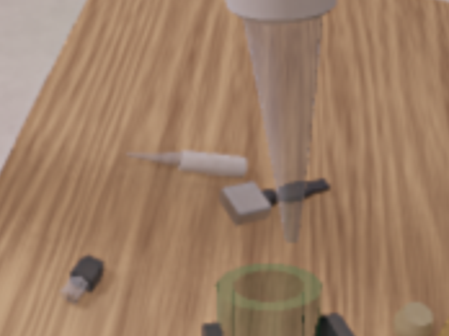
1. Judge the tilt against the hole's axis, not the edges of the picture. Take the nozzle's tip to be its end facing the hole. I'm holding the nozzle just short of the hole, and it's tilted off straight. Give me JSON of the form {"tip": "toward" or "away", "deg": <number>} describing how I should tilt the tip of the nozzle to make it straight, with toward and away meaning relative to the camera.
{"tip": "toward", "deg": 13}

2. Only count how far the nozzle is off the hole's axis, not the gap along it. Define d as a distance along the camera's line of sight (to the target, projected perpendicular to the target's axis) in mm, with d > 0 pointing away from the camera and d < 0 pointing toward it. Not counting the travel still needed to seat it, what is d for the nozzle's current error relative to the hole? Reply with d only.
2.8

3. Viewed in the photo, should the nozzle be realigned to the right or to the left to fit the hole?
Left

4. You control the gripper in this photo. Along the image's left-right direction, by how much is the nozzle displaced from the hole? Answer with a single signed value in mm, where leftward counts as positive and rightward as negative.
-3.6 mm

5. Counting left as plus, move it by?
3.6 mm

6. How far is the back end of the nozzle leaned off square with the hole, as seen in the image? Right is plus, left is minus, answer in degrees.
-2°
